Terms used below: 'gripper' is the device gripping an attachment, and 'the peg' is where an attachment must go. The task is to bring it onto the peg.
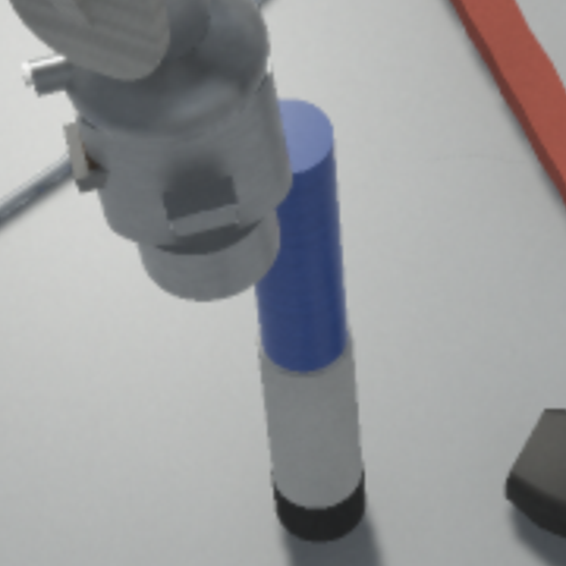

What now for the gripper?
Swing the attachment's rear end 3.3° to the right, pivoting on its lower end. Move the attachment 10 mm to the right and 22 mm away from the viewer. Then guide it straight on.
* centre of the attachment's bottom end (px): (210, 243)
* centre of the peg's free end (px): (285, 135)
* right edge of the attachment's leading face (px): (280, 233)
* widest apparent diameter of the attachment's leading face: 141 px
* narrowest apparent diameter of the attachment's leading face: 115 px
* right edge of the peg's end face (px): (333, 130)
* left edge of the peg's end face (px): (237, 141)
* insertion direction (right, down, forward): [0.07, 0.58, 0.81]
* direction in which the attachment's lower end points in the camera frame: [0.12, 0.55, 0.82]
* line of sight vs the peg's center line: 38.6°
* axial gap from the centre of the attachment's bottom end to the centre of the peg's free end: 10 mm
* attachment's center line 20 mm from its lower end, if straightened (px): (194, 128)
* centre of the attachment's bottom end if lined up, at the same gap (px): (279, 79)
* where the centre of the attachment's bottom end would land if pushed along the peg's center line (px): (217, 297)
